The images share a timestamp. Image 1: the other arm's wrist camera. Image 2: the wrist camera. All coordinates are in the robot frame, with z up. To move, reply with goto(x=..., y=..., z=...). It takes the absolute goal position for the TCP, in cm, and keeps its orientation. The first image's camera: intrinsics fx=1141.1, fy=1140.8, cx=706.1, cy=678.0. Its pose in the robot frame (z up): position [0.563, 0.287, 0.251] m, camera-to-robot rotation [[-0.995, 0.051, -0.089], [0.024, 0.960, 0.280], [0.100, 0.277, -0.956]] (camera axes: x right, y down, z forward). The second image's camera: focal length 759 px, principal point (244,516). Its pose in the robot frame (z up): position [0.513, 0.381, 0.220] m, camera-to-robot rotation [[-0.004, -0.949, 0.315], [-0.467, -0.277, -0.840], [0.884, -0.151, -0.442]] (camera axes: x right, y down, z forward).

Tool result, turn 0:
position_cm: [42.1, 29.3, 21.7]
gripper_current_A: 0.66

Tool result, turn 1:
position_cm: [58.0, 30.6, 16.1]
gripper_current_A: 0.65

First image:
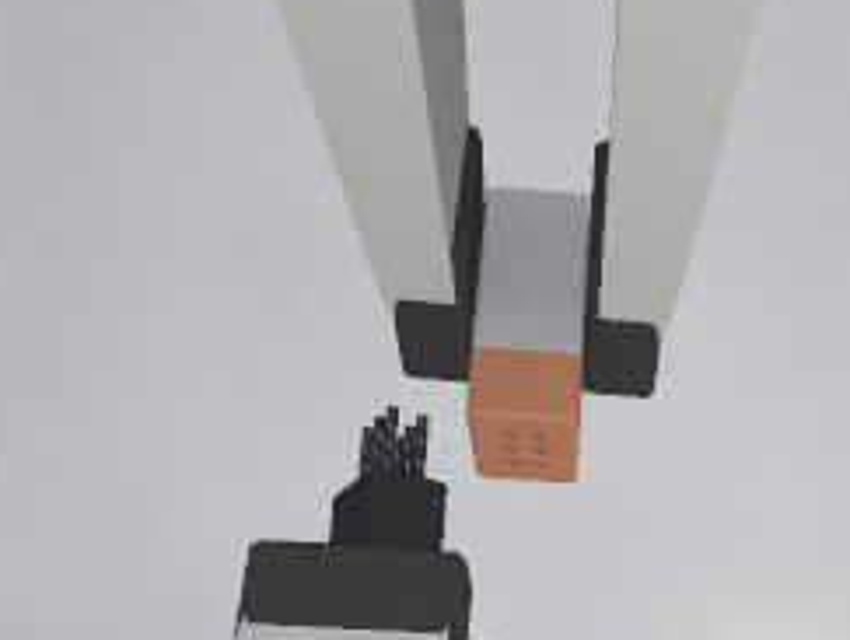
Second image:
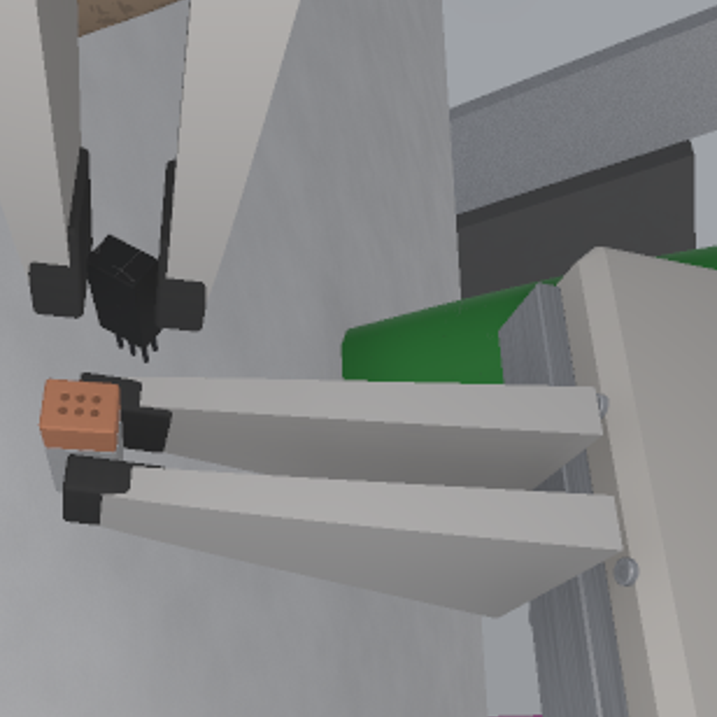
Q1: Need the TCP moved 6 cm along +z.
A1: goto(x=58.0, y=30.6, z=22.1)
